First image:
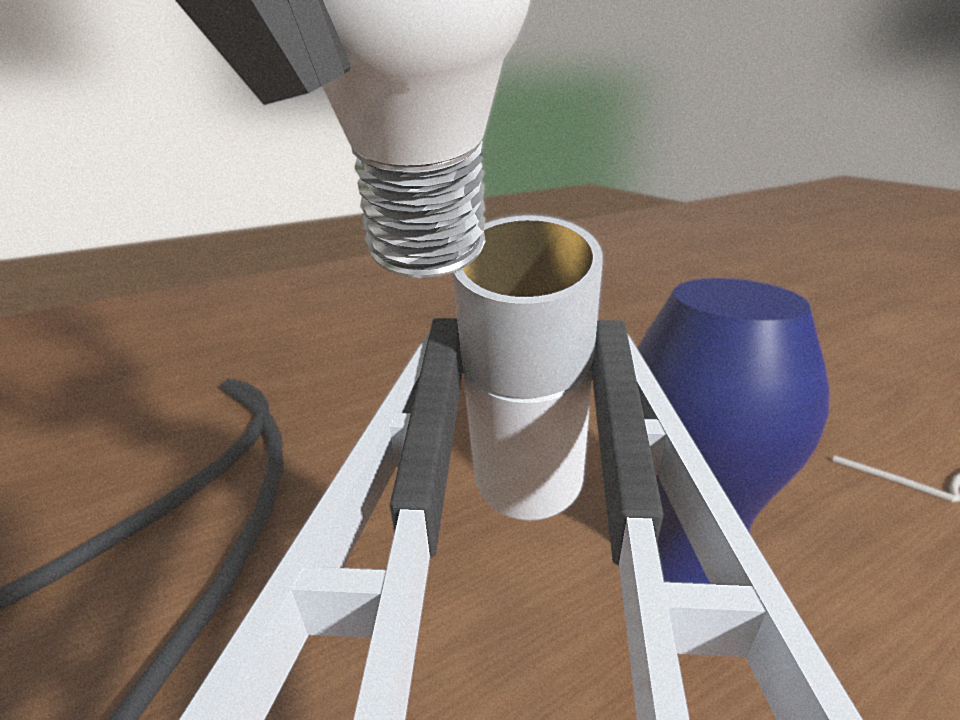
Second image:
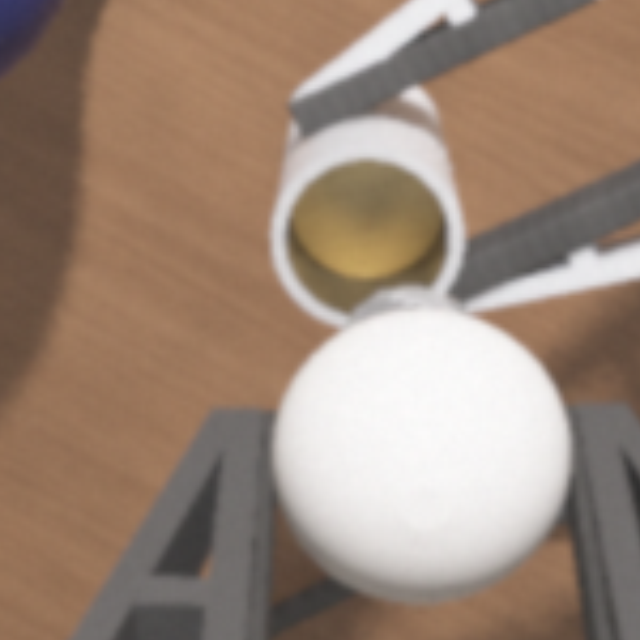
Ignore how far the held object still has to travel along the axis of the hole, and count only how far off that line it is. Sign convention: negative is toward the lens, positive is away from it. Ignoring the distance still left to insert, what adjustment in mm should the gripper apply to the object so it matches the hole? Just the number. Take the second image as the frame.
-13.7

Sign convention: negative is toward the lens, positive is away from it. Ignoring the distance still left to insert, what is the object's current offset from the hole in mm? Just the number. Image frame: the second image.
13.7

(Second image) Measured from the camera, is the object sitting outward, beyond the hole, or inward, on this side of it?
Outward

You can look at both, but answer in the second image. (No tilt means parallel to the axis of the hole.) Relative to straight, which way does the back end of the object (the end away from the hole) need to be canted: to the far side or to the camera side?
Far side

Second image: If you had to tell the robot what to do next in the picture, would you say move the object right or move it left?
I'd say move it left.

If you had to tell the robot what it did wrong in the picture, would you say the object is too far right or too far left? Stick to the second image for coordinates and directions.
I'd say it's too far right.

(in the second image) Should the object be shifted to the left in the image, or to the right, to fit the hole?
It should be shifted to the left.
